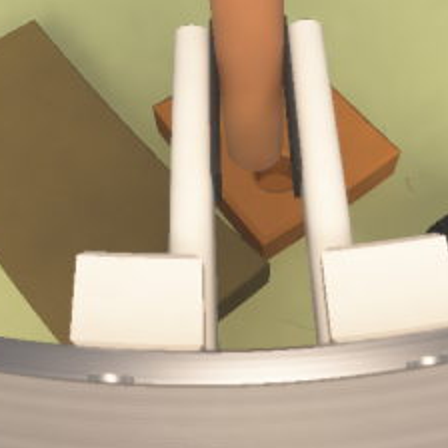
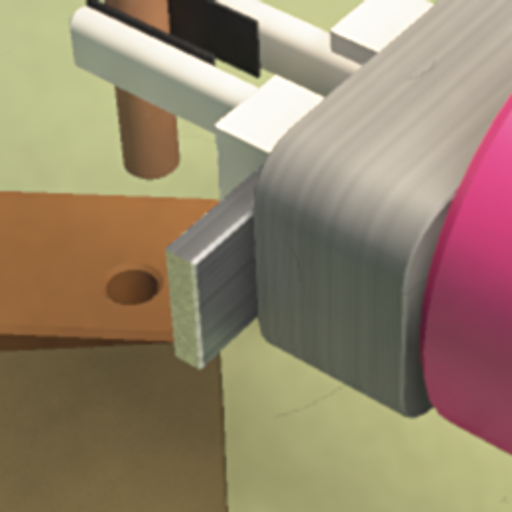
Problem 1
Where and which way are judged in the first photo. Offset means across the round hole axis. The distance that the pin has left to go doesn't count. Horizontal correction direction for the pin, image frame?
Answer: right
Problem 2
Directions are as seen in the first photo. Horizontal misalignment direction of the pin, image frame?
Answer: left
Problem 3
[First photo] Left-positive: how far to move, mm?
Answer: -5.1 mm
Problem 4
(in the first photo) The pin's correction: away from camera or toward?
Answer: Away from the camera.
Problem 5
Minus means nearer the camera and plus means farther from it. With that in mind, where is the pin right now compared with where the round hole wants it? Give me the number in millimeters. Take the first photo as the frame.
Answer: -15.6 mm
